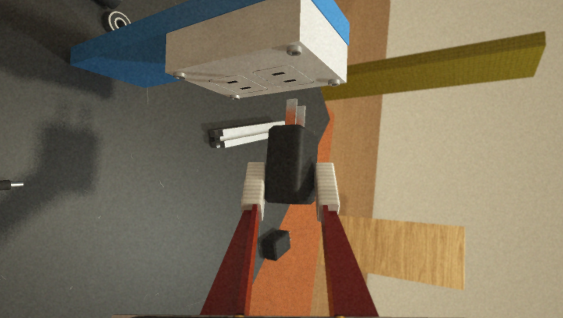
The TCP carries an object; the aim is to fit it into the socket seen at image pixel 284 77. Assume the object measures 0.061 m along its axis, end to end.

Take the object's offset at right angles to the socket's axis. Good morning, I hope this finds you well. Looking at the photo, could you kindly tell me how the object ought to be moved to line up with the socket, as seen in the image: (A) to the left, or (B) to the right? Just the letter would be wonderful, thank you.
A

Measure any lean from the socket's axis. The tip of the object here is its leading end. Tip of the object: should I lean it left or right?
Left.

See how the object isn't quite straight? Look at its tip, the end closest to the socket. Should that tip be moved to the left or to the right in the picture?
Left

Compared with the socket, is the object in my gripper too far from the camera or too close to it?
It's too far from the camera.

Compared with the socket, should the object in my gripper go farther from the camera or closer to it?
It should go closer to the camera.

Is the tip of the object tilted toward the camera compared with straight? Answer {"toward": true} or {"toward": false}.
{"toward": false}
